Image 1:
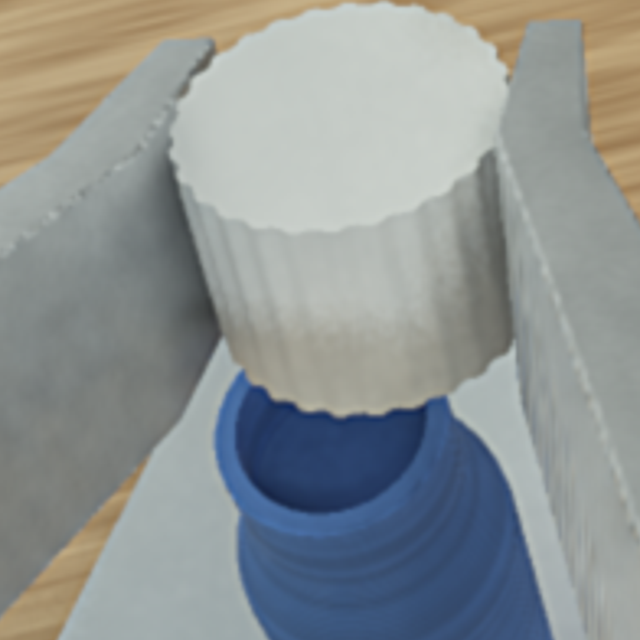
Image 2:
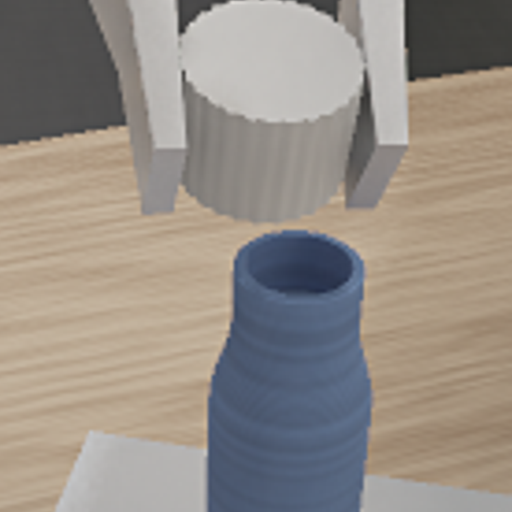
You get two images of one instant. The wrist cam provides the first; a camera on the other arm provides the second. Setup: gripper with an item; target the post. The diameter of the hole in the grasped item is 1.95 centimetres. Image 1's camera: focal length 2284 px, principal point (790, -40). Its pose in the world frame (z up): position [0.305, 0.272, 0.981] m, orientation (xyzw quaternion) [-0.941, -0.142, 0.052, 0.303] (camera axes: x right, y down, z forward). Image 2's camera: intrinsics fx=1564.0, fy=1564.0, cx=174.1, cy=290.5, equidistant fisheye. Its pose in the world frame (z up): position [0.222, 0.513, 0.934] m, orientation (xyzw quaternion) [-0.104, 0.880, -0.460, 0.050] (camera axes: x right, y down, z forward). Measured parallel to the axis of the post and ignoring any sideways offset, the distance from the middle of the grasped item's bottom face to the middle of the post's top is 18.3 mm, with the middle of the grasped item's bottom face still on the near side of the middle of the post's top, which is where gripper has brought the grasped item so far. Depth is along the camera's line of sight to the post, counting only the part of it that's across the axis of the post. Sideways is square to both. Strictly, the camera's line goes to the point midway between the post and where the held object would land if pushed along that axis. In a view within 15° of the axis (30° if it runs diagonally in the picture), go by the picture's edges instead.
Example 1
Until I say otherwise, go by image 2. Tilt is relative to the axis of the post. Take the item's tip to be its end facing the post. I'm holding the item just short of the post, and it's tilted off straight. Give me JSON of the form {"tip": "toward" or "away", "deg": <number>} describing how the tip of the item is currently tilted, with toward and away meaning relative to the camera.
{"tip": "away", "deg": 15}

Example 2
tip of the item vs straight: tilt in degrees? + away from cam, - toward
+15°

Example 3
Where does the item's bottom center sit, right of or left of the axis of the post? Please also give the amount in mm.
left, 6.4 mm

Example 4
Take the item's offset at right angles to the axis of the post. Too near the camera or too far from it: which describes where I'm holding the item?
Too near the camera.

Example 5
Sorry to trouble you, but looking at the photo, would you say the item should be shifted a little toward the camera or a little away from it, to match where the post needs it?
away

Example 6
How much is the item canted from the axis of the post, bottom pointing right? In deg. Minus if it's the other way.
-4

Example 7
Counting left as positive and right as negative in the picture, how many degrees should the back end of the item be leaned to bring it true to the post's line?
4°

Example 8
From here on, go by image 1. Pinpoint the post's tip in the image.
(330, 422)

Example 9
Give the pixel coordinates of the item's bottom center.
(382, 292)

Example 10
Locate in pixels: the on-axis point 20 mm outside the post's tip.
(282, 306)

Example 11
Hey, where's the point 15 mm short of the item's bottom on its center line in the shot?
(348, 142)

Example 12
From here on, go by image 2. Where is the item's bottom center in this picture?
(257, 158)

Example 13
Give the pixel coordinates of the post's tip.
(299, 264)

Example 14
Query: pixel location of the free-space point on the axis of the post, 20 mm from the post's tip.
(307, 139)

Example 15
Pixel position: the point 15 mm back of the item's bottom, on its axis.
(269, 75)

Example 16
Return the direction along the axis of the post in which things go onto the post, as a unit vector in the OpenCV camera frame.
[-0.01, 0.82, 0.57]

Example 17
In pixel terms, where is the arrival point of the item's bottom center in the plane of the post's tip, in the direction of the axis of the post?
(252, 274)

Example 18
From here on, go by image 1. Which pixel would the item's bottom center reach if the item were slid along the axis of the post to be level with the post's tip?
(419, 399)
